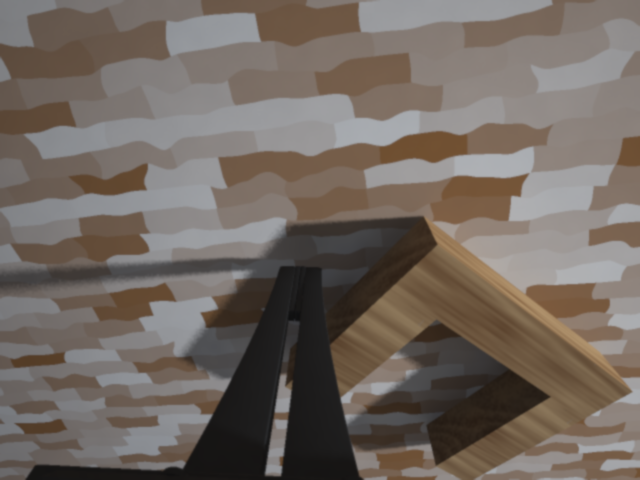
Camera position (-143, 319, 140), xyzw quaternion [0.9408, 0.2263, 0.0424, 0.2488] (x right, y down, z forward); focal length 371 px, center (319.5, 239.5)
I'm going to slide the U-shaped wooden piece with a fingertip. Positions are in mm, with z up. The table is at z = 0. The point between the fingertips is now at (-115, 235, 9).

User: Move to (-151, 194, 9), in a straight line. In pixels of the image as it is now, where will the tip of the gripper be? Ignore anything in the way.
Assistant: (190, 305)

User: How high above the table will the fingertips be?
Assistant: 9 mm

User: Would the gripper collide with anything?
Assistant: No
